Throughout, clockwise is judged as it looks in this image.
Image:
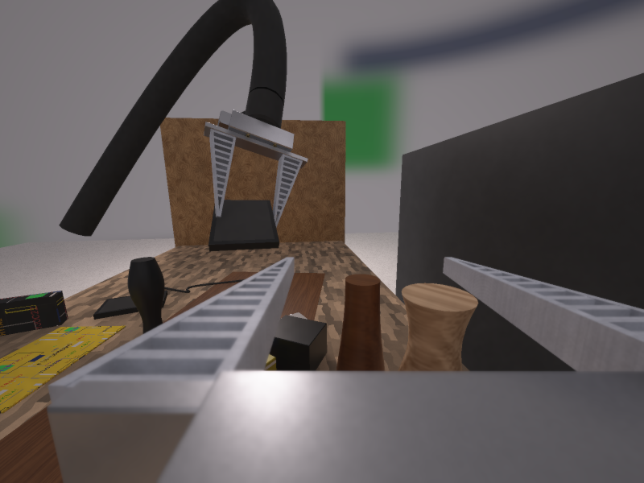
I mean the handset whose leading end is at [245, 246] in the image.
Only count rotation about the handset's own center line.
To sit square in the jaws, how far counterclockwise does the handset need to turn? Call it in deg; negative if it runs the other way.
-16
